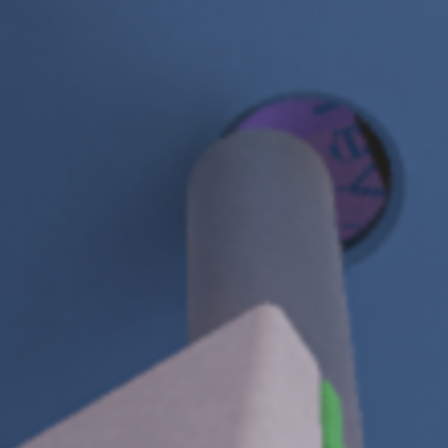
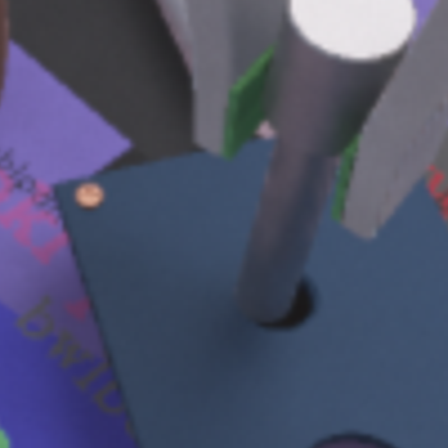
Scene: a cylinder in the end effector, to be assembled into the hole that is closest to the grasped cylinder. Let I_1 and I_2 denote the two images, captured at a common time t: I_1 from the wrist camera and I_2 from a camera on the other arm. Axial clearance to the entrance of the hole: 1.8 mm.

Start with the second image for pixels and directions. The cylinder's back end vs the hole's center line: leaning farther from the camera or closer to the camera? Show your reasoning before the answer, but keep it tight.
If it were straight, the cylinder would be seen about 33° from end-on
It's seen about 32° from end-on
Its back end leans 33 - 32 = 1° closer to the camera, so its tip points farther from the camera
Final answer: closer
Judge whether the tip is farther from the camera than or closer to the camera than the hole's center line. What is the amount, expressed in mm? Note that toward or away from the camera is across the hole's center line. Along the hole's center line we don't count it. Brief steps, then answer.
The second image: tip at (262, 296), hole at (279, 296)
The first image: tip at (259, 194), hole at (305, 185)
Let g be the gap along the axis, d the offset away from the second image's camera, and s the offset to the right in the second image
s ≈ -2.8 mm
In the second image it looks -0.5 mm out along the axis: 0.55 g + 0.83 d + 0.01 s = -0.5
In the first image it looks 0.5 mm out along the axis: 0.39 g - 0.75 d + 0.53 s = 0.5
Solving: g = 1.8 mm, d = -1.7 mm
Final answer: 1.7 mm closer
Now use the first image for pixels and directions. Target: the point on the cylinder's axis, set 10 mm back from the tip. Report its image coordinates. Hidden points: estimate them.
(263, 261)
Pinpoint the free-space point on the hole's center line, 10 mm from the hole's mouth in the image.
(307, 244)
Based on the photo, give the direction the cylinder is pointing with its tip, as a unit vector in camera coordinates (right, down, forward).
[-0.02, -0.30, 0.95]
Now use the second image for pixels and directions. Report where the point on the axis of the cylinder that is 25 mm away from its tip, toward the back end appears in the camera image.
(287, 218)
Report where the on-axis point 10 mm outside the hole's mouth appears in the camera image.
(285, 265)
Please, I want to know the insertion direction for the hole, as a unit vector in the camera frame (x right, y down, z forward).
[-0.01, 0.55, 0.83]
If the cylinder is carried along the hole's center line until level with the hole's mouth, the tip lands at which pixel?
(261, 302)
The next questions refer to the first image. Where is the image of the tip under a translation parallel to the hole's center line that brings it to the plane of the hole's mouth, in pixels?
(259, 184)
